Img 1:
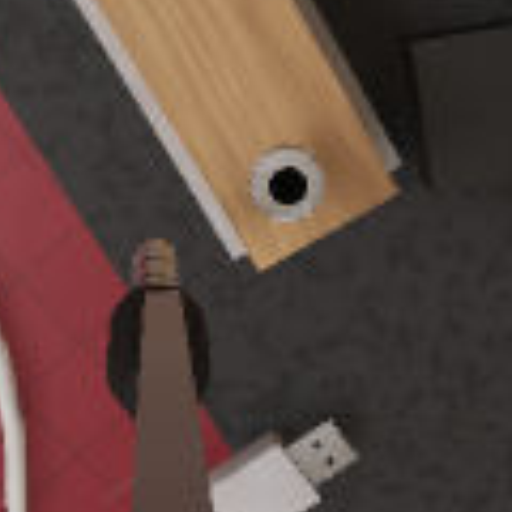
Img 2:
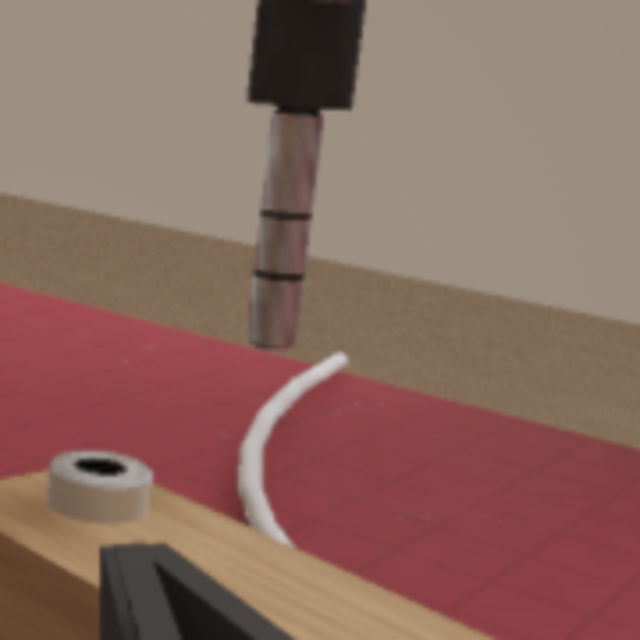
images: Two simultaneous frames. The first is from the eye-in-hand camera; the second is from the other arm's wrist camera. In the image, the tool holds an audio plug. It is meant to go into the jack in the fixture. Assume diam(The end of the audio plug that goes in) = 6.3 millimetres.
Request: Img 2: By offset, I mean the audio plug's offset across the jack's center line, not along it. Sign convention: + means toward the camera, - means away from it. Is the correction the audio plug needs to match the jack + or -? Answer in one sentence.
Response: The correction is +.

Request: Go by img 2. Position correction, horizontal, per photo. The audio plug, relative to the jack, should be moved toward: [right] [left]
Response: Left

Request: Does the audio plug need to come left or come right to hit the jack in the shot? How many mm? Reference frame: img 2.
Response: Left, 19 mm

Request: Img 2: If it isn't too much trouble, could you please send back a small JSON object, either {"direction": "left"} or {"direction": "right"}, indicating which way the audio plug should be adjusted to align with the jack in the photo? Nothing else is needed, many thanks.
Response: {"direction": "left"}

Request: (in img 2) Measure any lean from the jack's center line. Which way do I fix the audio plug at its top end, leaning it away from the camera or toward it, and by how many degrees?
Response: Toward the camera, 2°
